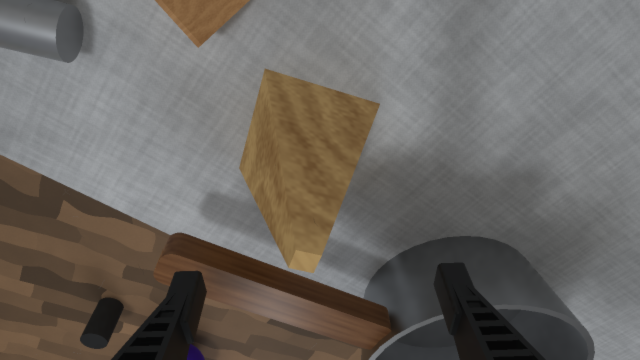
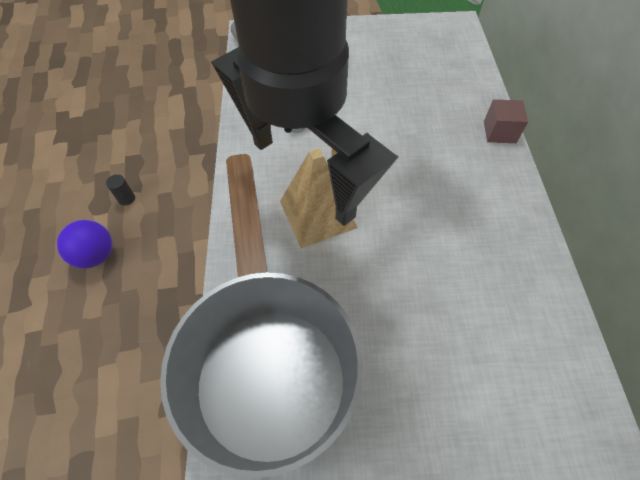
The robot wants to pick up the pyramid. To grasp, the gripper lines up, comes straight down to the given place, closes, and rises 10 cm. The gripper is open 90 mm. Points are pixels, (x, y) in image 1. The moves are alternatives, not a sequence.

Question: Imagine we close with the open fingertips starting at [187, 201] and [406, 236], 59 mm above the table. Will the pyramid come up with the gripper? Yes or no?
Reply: Yes

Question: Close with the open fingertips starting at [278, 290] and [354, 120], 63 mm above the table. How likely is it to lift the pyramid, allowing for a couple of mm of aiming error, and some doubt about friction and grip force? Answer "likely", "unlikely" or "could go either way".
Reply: likely

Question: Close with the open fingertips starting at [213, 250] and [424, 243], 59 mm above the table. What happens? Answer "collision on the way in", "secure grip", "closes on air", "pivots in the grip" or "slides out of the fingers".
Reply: slides out of the fingers

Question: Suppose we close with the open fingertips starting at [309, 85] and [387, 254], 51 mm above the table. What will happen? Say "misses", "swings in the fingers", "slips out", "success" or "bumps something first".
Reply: slips out

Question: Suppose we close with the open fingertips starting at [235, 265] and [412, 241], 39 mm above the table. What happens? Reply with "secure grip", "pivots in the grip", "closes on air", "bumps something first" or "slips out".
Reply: bumps something first

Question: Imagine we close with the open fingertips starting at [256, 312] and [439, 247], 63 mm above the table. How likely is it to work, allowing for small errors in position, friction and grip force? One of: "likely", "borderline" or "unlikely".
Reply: unlikely

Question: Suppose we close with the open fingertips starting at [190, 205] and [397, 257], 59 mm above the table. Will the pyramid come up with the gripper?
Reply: Yes.

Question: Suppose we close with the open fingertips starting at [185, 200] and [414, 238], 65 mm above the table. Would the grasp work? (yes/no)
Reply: yes
